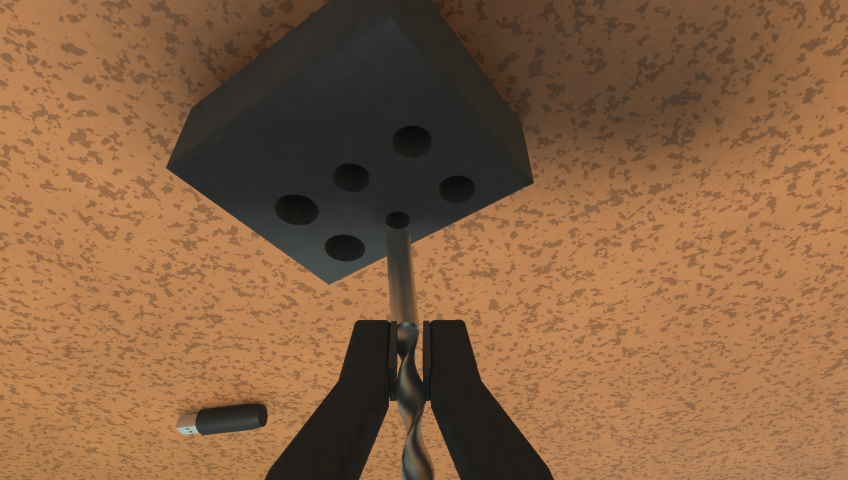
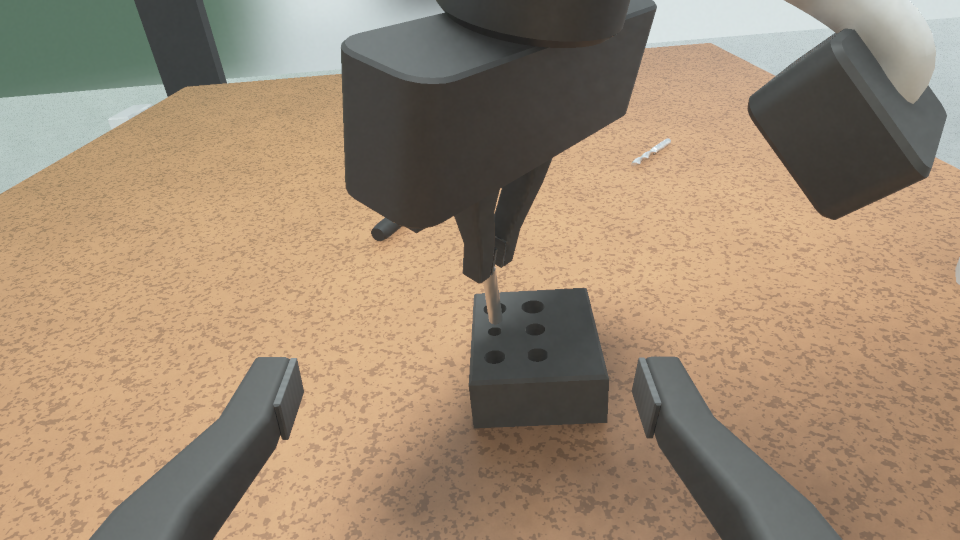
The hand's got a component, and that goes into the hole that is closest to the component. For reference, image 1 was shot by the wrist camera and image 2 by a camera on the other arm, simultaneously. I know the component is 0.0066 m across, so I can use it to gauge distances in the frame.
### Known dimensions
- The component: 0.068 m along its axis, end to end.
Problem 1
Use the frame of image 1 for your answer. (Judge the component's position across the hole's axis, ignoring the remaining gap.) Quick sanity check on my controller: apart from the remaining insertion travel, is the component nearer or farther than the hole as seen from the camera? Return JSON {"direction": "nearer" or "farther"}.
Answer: {"direction": "nearer"}
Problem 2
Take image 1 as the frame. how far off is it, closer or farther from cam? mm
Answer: closer, 1.3 mm
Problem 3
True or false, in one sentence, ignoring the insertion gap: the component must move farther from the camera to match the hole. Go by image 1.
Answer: True, it must move farther from the camera.
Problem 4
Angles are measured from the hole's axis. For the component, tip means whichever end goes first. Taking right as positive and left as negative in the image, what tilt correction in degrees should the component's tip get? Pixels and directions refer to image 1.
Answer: 4.5°
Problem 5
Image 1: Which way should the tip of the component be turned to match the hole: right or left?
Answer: Right
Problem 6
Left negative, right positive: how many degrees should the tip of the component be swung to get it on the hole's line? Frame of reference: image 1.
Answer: 4.5°
